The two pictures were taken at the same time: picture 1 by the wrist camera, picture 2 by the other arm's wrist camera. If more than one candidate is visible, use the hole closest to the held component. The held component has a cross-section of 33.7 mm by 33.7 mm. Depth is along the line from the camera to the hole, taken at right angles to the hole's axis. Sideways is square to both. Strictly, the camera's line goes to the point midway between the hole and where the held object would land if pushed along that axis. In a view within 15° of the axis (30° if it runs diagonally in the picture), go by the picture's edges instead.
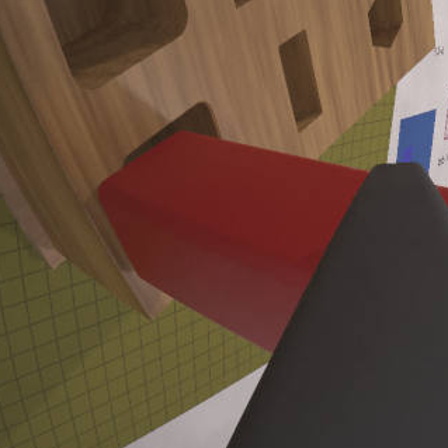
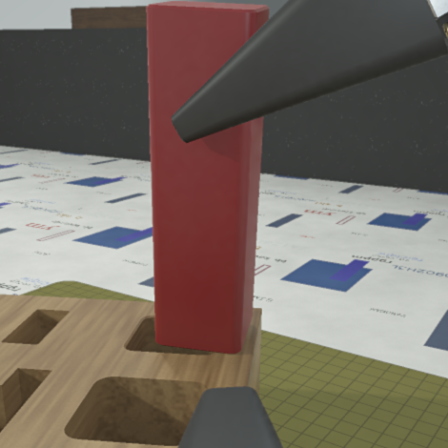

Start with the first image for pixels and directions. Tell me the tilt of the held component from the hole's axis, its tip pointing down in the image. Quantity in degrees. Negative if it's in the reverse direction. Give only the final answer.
+2
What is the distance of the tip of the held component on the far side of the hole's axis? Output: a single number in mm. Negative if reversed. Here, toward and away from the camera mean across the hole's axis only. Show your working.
The first image: tip at (162,205), hole at (183,177)
The second image: tip at (205,328), hole at (176,333)
Let g be the gap along the axis, d the offset away from the first image's camera, and s the offset downward in the first image
s ≈ 10.1 mm
In the first image it looks -2.9 mm out along the axis: 0.68 g + 0.73 d - 0.03 s = -2.9
In the second image it looks 1.7 mm out along the axis: 0.92 g + 0.37 d + 0.15 s = 1.7
Solving: g = 2.6 mm, d = -6.0 mm
Answer: -6.0
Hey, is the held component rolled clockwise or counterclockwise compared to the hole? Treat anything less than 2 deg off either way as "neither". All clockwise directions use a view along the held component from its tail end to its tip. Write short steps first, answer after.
Across its tip, its midline runs from (119,236) to (202,176)
Matched to the hole, that would run from (121,240) to (201,173)
So it's rolled about 4° clockwise
Answer: clockwise
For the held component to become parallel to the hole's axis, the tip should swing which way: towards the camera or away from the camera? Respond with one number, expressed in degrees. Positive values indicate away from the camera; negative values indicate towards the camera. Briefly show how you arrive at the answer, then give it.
If it were straight, the held component would be seen about 42° from end-on
It's seen about 35° from end-on
Its tail end leans 42 - 35 = 7° towards the camera, so its tip points away from the camera
Answer: -7
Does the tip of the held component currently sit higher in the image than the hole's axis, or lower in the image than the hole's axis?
lower
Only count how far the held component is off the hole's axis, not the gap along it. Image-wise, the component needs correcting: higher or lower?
Higher
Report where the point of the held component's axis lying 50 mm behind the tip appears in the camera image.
(282,253)
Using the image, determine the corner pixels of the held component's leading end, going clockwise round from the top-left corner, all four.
(95,187), (184,129), (219,219), (142,280)
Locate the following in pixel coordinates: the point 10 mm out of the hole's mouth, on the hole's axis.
(205,186)
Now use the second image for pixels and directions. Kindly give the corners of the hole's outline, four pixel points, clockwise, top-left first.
(144,315), (224,319), (213,355), (122,349)
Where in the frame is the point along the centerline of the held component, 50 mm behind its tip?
(207,210)
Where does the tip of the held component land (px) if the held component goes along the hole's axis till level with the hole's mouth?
(205,334)
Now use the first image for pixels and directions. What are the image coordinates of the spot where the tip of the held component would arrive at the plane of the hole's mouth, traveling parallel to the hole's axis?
(156,202)
